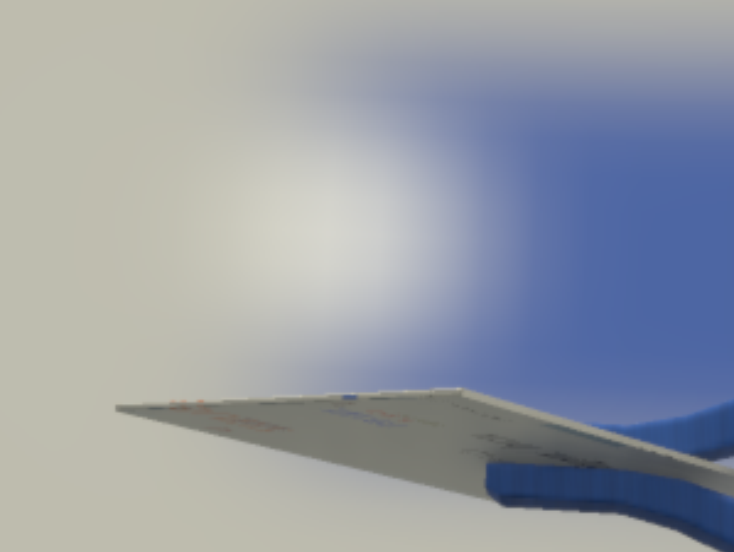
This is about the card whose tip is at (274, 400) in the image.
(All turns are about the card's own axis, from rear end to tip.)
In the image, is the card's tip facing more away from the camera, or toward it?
toward
